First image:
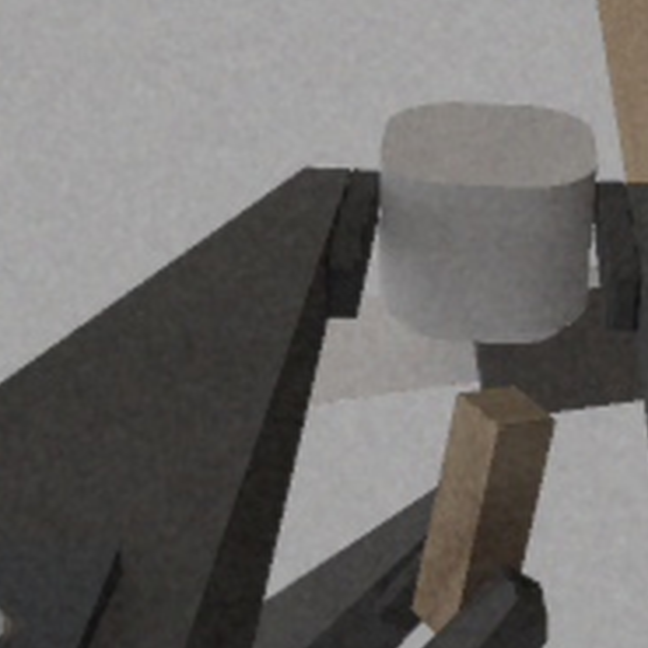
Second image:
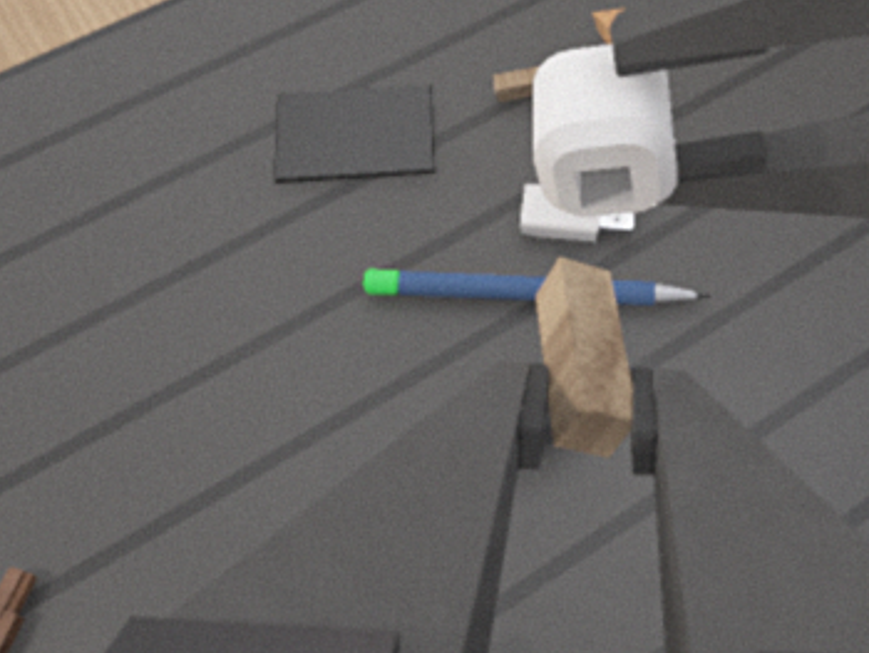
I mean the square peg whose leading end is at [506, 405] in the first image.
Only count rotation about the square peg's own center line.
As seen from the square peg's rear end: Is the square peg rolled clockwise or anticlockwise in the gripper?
Clockwise
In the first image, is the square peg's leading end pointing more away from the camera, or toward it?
Toward
